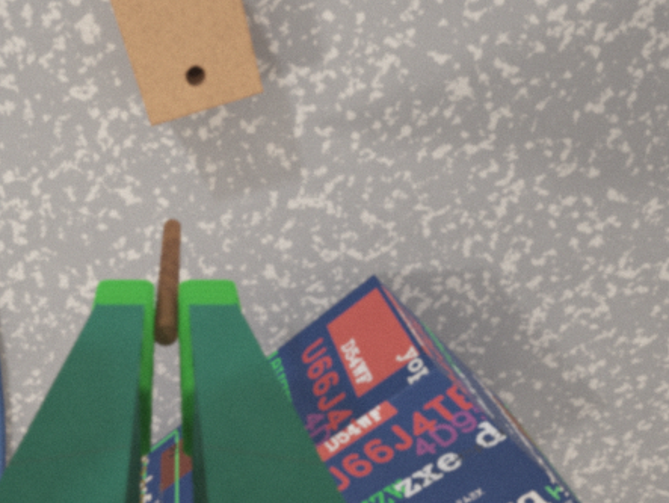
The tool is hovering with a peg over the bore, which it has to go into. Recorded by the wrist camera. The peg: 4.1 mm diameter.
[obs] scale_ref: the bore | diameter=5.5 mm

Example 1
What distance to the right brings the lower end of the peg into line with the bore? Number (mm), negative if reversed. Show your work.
Tip at x=172, y=227, bore at x=195, y=76
Gap along the axis ≈ 36.2 mm
Pushed straight in, it lands at x=173, y=175
Its miss has a component of 21.3 px to the left
Scale that way ≈ 3.59 px/mm
Offset = 21.3 / 3.59 = 5.9 mm
Answer: 5.9

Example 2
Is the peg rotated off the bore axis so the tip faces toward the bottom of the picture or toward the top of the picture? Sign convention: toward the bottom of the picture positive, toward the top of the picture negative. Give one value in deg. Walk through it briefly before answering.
Tip at x=172, y=227
30 mm back along its center line: x=167, y=296
If it were straight, that would be at x=171, y=296
The difference has a component of 0.3 px toward the bottom of the picture
At about 4.8 px/mm, that's 0.3 / 4.8 = 0.1 mm
Its back end leans asin(0.1 / 30) = 0° that way
Answer: 0

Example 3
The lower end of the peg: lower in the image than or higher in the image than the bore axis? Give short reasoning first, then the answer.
Tip at x=172, y=227, bore at x=195, y=76
Gap along the axis ≈ 36.2 mm
Pushed straight in, it lands at x=173, y=175
Its miss has a component of 98.8 px toward the bottom of the picture
Scale that way ≈ 3.54 px/mm
Offset = 98.8 / 3.54 = 27.9 mm
Answer: Lower
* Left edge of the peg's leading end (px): x=163, y=226
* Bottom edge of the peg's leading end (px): x=172, y=235
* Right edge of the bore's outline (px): x=205, y=76
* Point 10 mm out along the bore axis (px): x=197, y=82
